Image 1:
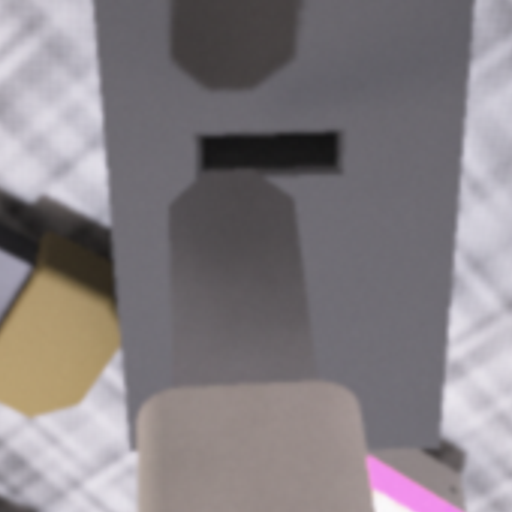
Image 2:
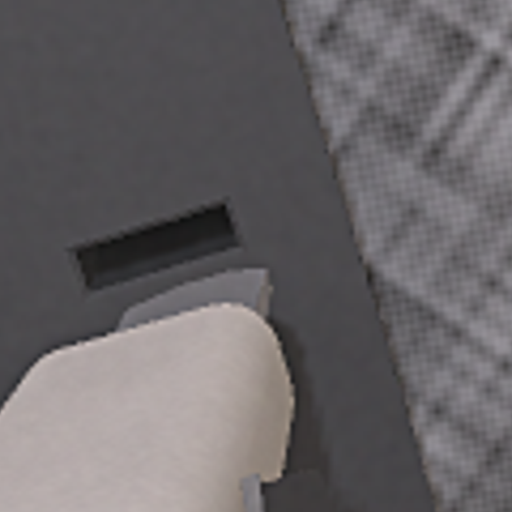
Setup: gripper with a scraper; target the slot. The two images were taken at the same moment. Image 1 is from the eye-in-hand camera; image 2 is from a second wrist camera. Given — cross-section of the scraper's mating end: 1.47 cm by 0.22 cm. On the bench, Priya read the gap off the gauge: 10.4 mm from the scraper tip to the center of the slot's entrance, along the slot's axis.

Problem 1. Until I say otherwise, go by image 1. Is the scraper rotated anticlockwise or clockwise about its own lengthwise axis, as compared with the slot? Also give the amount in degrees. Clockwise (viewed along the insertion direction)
0 degrees
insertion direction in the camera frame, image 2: [0.17, -0.21, 0.96]
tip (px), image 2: [206, 283]
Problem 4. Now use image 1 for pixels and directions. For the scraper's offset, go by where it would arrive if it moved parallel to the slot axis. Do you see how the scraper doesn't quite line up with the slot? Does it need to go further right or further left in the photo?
It needs to go further right.
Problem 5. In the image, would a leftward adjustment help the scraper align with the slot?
No
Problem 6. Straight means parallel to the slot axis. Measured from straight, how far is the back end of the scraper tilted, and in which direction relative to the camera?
3°, away from the camera
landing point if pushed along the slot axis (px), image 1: [229, 133]
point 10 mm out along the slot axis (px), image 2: [152, 270]
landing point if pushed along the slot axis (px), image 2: [208, 261]
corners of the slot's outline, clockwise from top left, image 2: [74, 252], [225, 205], [239, 247], [88, 294]
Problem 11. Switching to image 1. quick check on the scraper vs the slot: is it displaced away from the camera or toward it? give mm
toward the camera, 2.8 mm
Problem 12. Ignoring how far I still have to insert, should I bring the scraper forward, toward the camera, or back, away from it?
I should bring it back.
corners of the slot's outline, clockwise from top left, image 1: [200, 138], [338, 134], [338, 169], [201, 173]
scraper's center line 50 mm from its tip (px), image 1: [249, 443]
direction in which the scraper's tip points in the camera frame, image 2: [0.24, -0.18, 0.95]
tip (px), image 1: [228, 173]
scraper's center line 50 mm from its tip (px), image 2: [154, 405]
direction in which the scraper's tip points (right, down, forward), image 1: [0.01, -0.67, 0.74]
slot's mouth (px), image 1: [269, 153]
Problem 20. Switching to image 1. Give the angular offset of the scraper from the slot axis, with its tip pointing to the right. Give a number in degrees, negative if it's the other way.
-3
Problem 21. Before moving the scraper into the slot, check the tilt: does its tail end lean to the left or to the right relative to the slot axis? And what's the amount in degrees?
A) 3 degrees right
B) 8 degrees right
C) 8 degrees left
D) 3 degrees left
A
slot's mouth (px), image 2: [156, 250]
